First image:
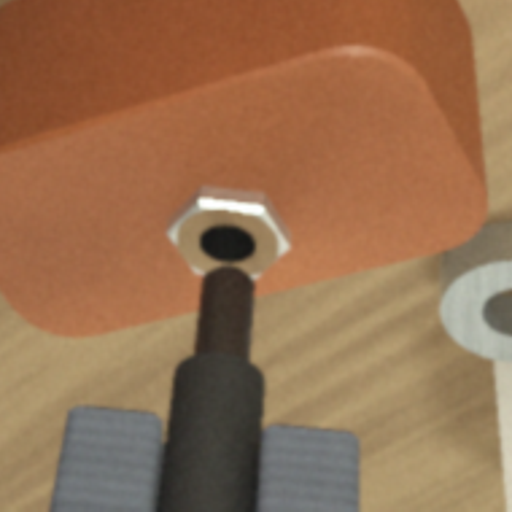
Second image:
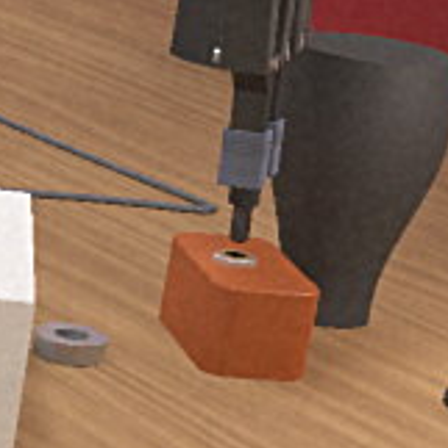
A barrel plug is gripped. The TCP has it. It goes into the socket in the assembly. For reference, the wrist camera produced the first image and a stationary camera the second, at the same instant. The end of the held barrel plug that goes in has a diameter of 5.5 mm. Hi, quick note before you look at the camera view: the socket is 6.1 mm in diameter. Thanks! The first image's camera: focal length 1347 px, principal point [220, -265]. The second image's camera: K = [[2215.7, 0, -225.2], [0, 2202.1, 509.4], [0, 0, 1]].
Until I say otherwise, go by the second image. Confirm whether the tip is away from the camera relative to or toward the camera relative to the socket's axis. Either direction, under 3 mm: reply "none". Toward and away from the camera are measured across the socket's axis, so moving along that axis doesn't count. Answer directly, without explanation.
none
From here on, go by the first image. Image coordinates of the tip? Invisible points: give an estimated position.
[229, 277]
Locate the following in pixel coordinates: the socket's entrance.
[227, 243]
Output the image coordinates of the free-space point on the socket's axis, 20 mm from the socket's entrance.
[207, 423]
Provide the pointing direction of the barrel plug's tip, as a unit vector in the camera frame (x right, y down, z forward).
[0.09, -0.55, 0.83]
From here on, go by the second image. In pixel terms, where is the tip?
[238, 241]
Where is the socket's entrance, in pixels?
[235, 254]
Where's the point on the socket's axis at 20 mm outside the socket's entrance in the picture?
[248, 186]
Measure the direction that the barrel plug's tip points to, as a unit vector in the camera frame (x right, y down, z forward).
[-0.05, 0.93, 0.38]
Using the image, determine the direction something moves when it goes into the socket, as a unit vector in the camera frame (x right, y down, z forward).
[-0.10, 0.92, 0.39]
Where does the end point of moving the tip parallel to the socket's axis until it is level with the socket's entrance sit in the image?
[235, 255]
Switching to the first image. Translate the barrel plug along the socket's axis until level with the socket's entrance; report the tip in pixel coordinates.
[232, 242]
